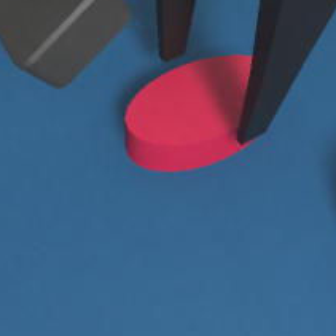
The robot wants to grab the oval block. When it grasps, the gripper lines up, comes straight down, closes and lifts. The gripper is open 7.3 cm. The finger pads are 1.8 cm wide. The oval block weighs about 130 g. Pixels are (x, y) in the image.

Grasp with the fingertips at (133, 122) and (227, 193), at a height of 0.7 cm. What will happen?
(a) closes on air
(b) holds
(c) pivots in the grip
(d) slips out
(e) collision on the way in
e
